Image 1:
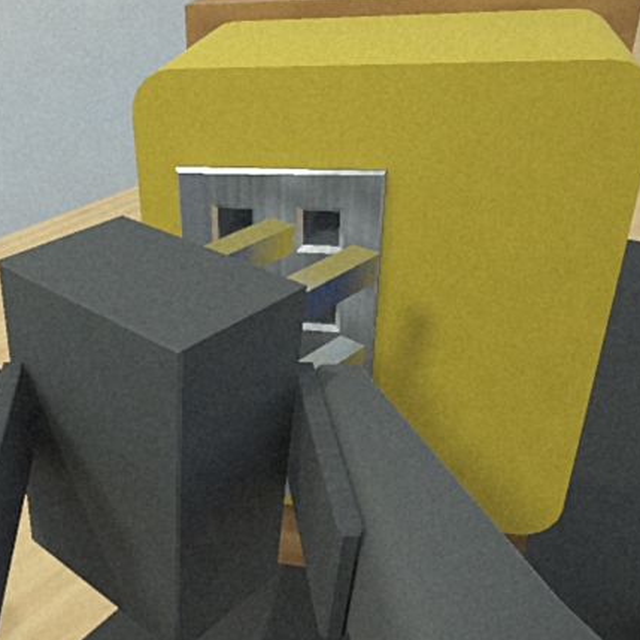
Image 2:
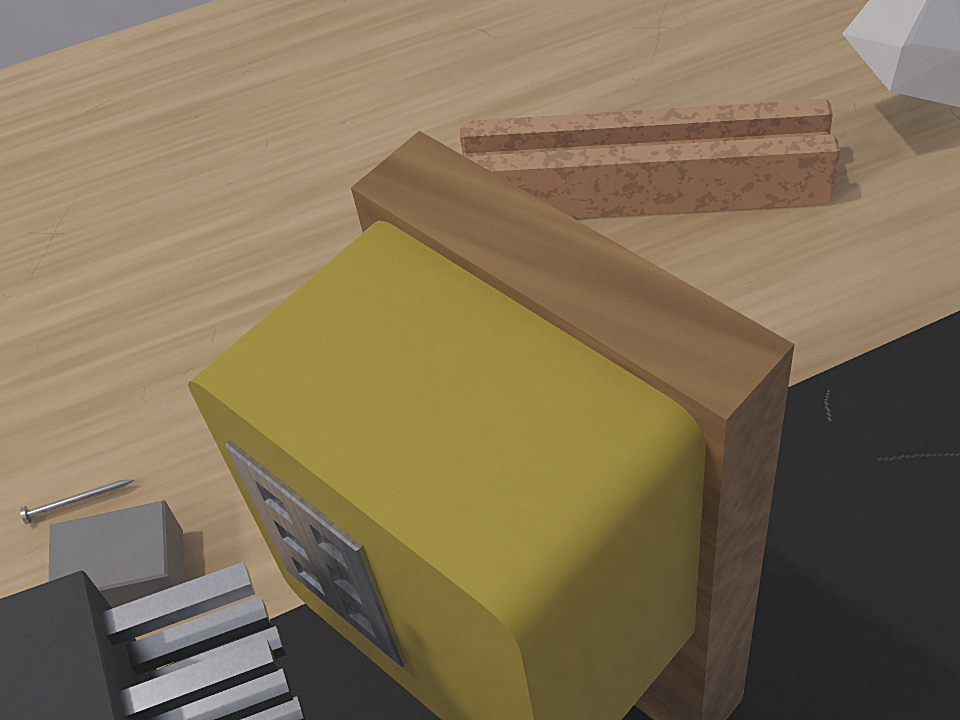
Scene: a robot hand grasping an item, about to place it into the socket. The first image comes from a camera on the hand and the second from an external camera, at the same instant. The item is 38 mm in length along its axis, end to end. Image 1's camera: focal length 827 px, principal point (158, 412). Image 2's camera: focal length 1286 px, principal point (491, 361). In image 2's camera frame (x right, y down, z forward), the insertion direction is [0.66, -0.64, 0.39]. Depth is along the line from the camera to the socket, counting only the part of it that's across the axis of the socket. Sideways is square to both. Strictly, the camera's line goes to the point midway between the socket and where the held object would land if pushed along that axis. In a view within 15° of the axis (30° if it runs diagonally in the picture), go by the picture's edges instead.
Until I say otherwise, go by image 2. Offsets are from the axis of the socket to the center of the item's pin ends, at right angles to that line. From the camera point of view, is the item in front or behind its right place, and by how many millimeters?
In front, 6.2 mm
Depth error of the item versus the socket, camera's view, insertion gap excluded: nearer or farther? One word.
nearer
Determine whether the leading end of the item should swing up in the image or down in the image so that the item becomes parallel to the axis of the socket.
up
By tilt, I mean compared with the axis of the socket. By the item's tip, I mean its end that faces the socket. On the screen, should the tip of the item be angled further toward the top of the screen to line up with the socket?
Yes
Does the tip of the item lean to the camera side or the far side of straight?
It leans to the camera side, by 12°.
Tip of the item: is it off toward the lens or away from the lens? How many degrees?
Toward the lens, 12°
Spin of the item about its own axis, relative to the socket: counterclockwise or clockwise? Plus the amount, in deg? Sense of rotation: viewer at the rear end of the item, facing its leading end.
5 deg clockwise
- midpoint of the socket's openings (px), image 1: (276, 307)
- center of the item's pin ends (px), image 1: (311, 336)
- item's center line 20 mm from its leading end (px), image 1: (205, 398)
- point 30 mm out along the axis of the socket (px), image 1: (229, 419)
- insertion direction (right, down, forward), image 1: [0.30, -0.53, 0.79]
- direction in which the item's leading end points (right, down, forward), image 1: [0.71, -0.40, 0.58]
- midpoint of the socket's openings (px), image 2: (317, 562)
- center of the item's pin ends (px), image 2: (276, 646)
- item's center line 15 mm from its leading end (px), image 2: (176, 683)
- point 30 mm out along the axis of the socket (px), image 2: (170, 706)
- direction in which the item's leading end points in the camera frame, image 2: [0.93, -0.32, 0.16]
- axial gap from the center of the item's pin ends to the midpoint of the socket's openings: 14.1 mm
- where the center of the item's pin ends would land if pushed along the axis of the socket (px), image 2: (345, 578)
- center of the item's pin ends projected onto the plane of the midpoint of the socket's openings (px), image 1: (326, 290)
